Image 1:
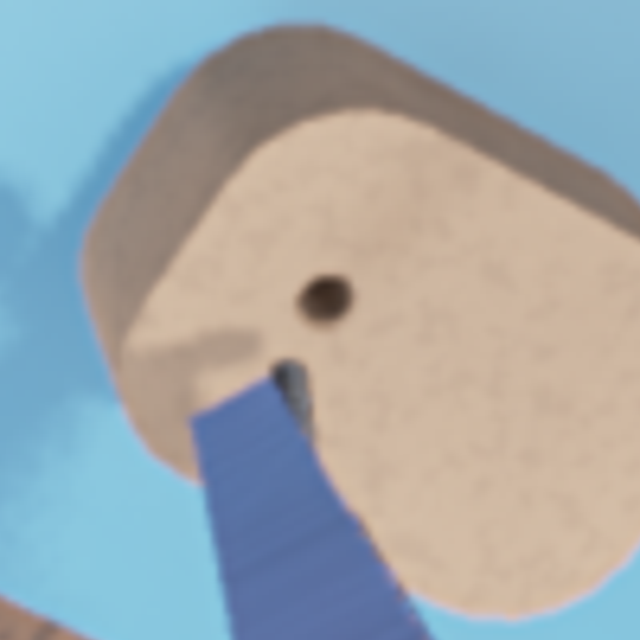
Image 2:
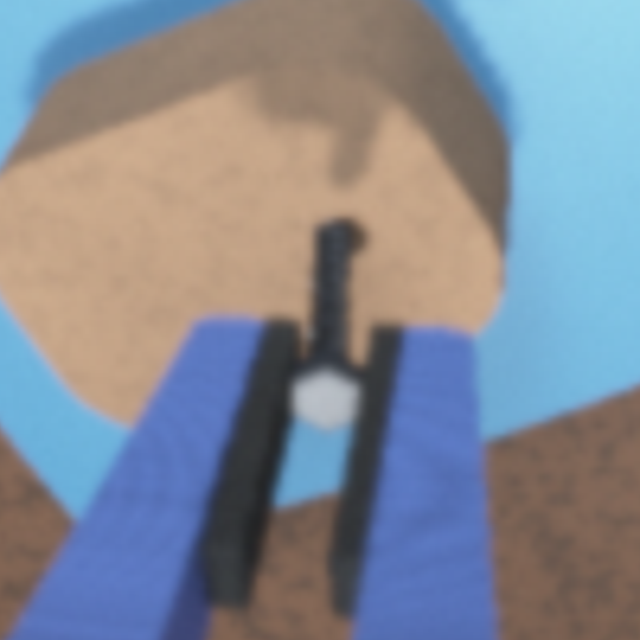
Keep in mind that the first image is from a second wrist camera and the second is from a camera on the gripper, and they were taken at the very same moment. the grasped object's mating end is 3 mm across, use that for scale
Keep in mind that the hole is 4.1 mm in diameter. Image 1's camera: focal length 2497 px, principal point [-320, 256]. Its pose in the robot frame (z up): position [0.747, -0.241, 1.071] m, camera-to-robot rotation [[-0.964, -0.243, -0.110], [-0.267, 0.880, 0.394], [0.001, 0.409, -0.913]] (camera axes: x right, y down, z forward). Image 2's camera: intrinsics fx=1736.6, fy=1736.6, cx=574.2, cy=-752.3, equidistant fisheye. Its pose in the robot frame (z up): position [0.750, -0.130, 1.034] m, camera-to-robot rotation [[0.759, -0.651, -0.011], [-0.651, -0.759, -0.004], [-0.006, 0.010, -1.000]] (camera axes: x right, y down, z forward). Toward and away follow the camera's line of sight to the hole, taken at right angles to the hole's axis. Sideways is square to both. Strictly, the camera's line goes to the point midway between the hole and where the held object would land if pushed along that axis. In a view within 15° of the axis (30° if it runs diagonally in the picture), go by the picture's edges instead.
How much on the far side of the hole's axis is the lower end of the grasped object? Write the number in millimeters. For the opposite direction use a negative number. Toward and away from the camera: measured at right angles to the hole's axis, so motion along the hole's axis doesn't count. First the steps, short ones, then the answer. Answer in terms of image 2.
Image 2: tip at [332, 235], hole at [343, 240]
Image 1: tip at [287, 375], hole at [328, 301]
Let g be the gap along the axis, d the offset away from image 2's camera, and s the offset to the right in image 2
s ≈ -1.0 mm
In image 2 it looks -0.2 mm out along the axis: 0.56 g + 0.83 d = -0.2
In image 1 it looks -4.9 mm across the axis (right is positive): 0.98 d + 0.2 s = -4.9
Solving: g = 6.8 mm, d = -4.8 mm
=> -4.8
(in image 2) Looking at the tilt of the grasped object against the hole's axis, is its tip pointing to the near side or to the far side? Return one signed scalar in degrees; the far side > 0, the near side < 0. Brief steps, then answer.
Tip at [332, 235]
20 mm back along its center line: [328, 353]
If it were straight, that would be at [294, 382]
The difference has a component of 33.6 px to the near side
At about 10.67 px/mm, that's 33.6 / 10.67 = 3.1 mm
Its back end leans asin(3.1 / 20) = 9° that way, so its tip points to the far side
=> 9
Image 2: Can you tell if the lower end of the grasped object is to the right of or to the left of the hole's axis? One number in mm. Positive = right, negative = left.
-1.0
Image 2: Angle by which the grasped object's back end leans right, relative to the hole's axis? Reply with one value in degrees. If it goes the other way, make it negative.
5
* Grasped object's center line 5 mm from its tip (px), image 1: [291, 406]
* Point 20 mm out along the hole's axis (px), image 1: [401, 433]
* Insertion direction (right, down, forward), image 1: [0.00, -0.41, 0.91]
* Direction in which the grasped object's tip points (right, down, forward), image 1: [0.18, -0.38, 0.91]
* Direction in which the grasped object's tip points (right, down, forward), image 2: [-0.12, 0.12, 0.99]
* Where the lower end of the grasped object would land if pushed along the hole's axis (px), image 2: [342, 192]
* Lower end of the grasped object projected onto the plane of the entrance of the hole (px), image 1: [267, 333]
